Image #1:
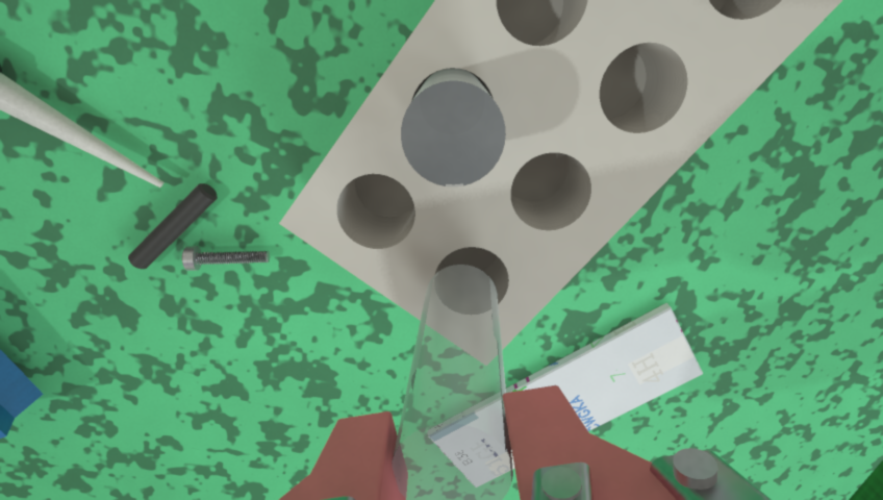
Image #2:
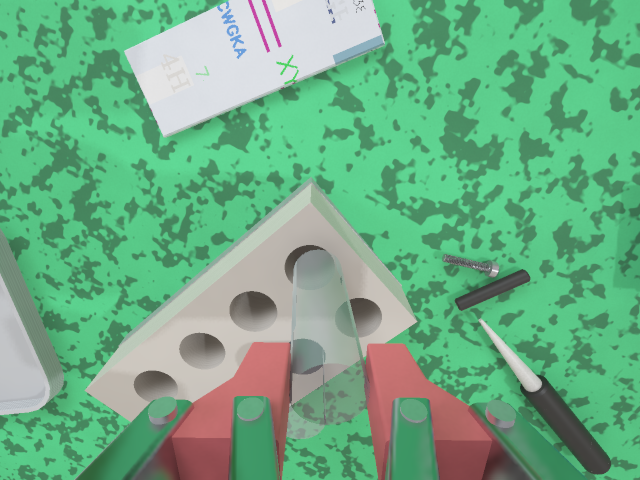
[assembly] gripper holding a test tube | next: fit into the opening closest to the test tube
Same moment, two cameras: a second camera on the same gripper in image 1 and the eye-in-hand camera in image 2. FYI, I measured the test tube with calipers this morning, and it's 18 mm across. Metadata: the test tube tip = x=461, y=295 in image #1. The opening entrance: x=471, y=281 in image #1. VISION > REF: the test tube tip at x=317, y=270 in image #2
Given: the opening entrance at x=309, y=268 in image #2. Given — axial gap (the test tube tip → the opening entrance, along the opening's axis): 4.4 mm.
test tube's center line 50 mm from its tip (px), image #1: x=454, y=433
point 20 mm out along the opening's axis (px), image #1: x=474, y=320
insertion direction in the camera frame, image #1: [0.02, -0.37, 0.93]
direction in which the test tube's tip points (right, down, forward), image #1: [0.06, -0.37, 0.93]
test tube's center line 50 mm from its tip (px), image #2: x=327, y=368
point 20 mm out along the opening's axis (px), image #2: x=309, y=295
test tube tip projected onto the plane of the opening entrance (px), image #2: x=317, y=265
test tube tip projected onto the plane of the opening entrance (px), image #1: x=461, y=288
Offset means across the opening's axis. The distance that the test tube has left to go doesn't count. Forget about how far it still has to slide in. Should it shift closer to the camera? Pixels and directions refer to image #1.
Yes
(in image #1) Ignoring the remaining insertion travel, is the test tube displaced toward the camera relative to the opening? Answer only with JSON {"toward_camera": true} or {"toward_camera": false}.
{"toward_camera": false}
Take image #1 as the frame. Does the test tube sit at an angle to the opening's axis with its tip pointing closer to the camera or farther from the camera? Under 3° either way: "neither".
neither
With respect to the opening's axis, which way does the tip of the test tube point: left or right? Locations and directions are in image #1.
right
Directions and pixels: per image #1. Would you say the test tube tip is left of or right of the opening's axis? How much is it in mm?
left, 2.8 mm
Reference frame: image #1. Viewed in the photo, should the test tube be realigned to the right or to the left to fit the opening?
Right
